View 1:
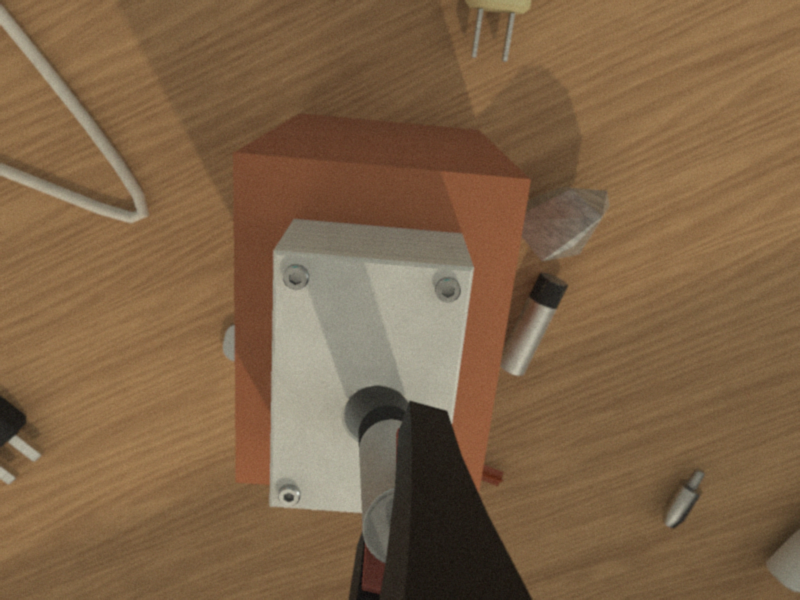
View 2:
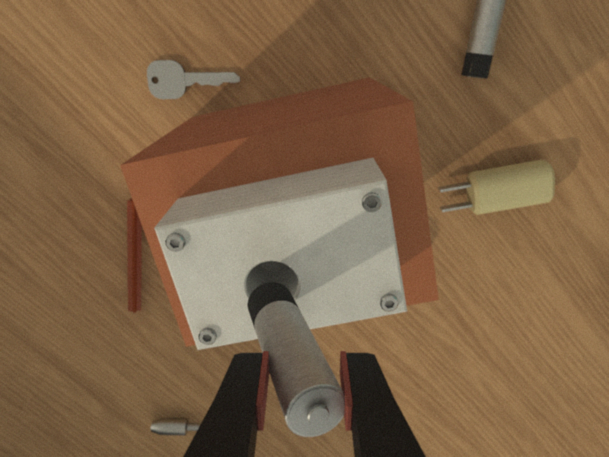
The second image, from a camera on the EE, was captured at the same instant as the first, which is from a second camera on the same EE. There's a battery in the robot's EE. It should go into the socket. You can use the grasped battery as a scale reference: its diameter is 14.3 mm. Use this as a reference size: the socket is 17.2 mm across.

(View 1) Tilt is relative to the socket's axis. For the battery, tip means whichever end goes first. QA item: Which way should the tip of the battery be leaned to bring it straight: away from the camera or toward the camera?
The tip should be leaned 16° toward the camera.
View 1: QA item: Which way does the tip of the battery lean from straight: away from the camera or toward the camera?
The tip leans 16° away from the camera.
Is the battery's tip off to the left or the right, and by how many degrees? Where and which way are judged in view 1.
The left, 4°
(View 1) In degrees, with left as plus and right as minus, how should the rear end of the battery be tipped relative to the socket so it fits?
+4°
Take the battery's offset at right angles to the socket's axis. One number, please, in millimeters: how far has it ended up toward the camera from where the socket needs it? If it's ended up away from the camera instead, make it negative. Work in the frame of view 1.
-1.2 mm
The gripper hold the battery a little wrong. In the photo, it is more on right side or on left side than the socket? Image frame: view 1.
Right side
